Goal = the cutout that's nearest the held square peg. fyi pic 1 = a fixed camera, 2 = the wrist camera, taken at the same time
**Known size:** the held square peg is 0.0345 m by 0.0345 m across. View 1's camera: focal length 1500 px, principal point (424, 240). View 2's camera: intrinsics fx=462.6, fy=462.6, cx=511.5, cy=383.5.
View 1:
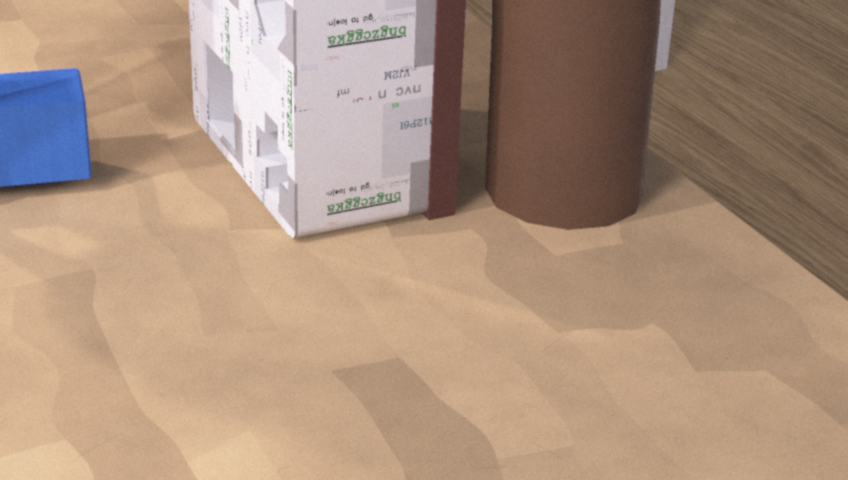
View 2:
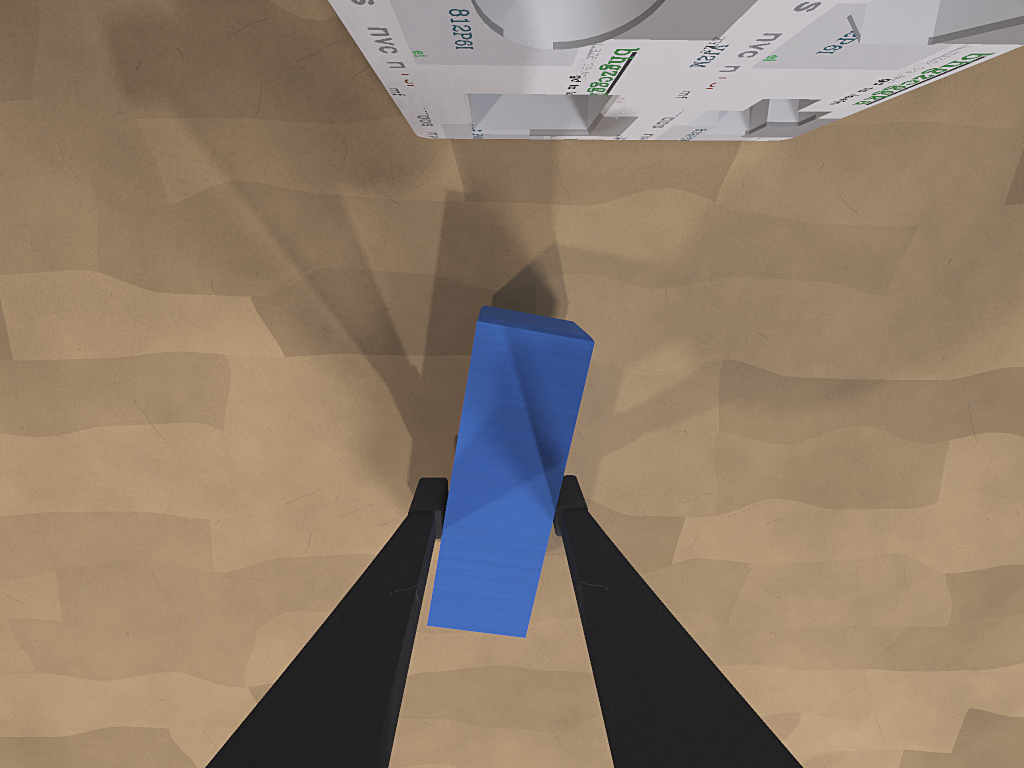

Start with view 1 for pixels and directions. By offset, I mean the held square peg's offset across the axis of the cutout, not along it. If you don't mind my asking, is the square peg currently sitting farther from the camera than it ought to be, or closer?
farther

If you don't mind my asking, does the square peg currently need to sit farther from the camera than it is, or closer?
closer

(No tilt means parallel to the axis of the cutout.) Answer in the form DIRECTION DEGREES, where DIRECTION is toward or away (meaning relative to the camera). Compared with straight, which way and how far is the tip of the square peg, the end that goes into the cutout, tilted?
toward 10

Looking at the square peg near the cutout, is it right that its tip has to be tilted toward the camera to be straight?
No

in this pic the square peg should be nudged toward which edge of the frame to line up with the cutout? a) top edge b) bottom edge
a

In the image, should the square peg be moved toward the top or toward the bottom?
Top

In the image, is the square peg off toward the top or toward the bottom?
Bottom

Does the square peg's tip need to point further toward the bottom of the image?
No
